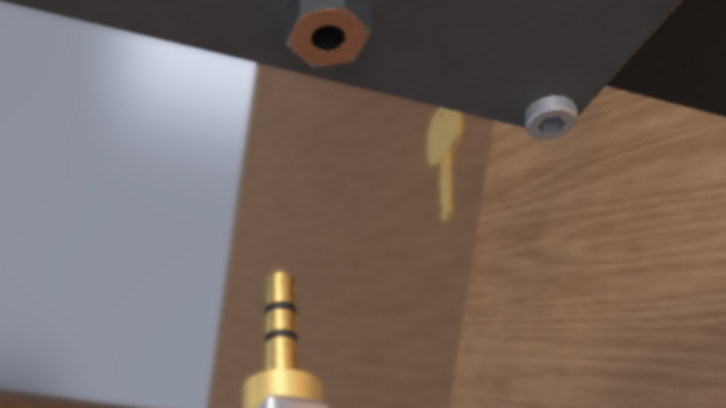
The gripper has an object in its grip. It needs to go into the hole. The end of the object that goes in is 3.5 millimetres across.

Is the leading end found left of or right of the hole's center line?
left
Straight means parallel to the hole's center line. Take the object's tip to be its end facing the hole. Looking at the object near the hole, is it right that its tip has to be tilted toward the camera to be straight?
Yes
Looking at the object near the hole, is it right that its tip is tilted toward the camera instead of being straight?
No
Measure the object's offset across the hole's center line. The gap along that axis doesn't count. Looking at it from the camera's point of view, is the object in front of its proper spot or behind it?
behind
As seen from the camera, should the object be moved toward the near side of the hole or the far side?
near
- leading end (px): (279, 277)
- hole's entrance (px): (328, 37)
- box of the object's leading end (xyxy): [268, 271, 290, 283]
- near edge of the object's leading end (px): (279, 271)
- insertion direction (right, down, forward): [0.00, -0.92, 0.39]
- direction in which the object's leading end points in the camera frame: [-0.01, -0.90, 0.43]
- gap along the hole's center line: 29 mm
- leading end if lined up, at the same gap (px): (335, 245)
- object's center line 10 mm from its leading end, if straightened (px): (280, 357)
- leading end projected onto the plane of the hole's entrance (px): (277, 76)
